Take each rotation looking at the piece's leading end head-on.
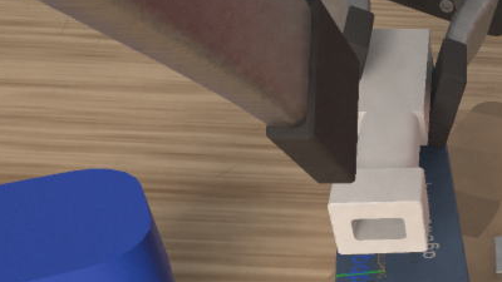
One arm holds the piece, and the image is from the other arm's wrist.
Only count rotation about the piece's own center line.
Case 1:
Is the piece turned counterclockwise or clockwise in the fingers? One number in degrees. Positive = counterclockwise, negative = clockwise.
+20
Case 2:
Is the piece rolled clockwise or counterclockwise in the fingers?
counterclockwise
